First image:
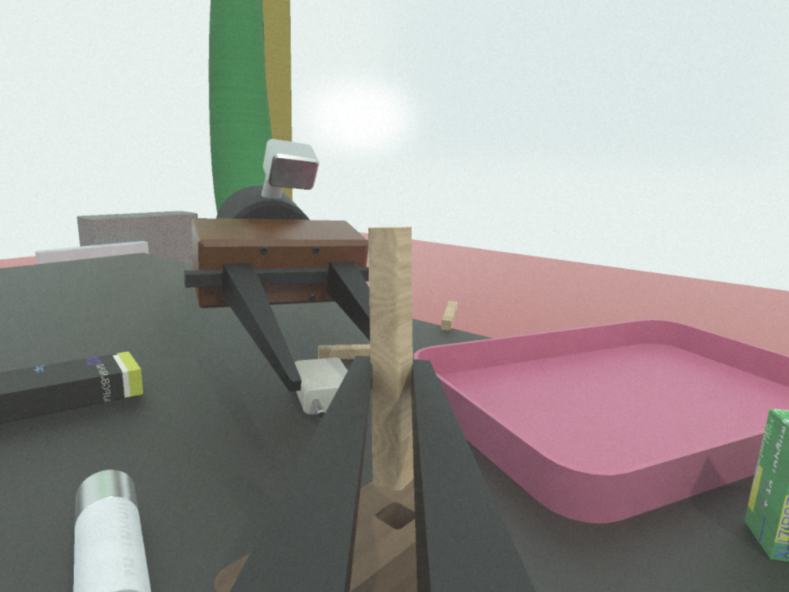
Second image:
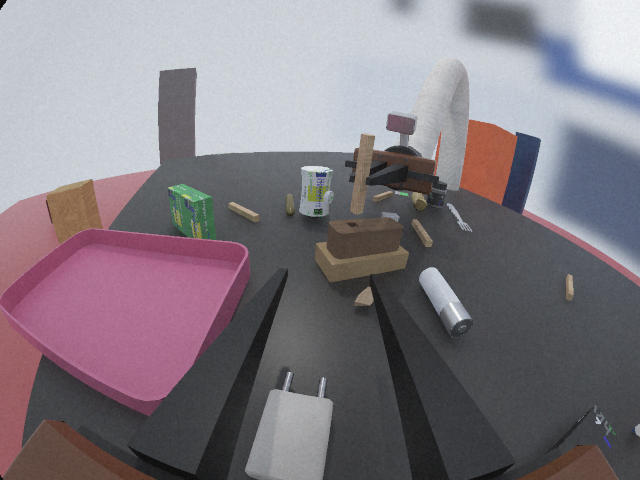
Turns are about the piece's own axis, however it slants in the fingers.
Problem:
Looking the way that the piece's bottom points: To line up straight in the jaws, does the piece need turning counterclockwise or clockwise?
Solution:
Counterclockwise
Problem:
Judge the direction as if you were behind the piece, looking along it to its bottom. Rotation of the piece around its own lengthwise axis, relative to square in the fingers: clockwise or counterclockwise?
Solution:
Clockwise
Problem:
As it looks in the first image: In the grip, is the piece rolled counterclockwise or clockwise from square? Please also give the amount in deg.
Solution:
Clockwise, 27.1°
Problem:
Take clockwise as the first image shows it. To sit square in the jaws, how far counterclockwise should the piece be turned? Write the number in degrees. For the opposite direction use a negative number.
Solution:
27.1
